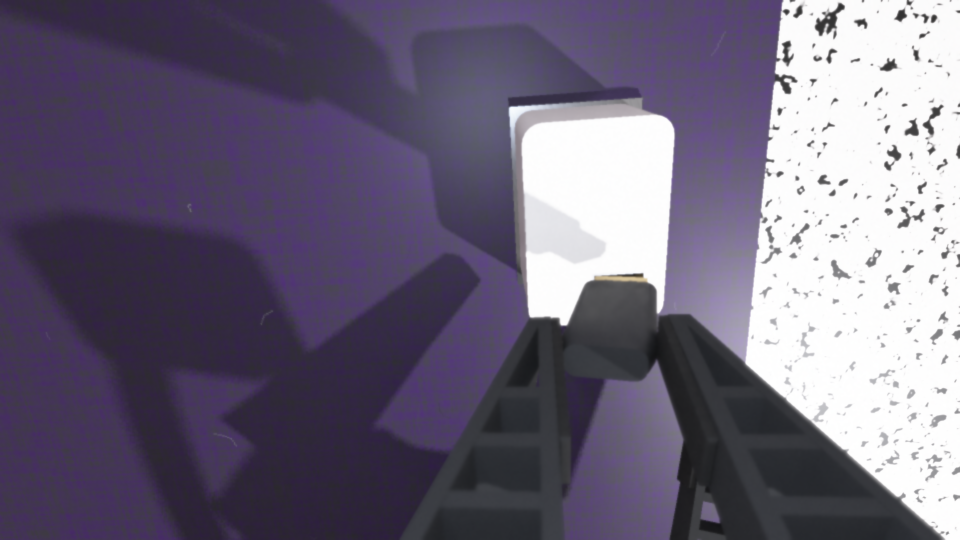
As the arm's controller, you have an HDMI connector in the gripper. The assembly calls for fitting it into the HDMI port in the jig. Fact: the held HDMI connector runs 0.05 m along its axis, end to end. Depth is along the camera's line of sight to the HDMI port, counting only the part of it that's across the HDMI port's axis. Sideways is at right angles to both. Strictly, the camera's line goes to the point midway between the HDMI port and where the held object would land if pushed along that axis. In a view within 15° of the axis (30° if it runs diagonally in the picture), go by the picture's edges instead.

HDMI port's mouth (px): [618, 282]
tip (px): [621, 284]
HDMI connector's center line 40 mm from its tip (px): [608, 342]
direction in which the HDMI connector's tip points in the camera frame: [0.30, -0.29, 0.91]
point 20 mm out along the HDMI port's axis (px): [636, 311]
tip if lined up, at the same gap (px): [627, 296]
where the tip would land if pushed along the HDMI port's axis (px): [613, 270]
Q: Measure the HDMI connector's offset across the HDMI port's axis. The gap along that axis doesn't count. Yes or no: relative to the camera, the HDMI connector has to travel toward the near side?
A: No
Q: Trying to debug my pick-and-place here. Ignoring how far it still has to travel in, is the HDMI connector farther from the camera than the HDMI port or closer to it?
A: Closer
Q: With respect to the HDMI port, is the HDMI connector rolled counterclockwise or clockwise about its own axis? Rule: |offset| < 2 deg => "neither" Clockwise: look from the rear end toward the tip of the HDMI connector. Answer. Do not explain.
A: neither
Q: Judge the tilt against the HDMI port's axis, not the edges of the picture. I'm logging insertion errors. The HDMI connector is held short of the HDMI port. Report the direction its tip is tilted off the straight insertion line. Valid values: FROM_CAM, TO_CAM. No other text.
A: FROM_CAM
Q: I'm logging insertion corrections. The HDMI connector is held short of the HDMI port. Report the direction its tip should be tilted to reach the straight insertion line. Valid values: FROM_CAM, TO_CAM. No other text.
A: TO_CAM
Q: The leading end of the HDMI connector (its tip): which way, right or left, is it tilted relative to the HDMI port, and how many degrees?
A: Right, 12°
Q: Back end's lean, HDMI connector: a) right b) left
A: b
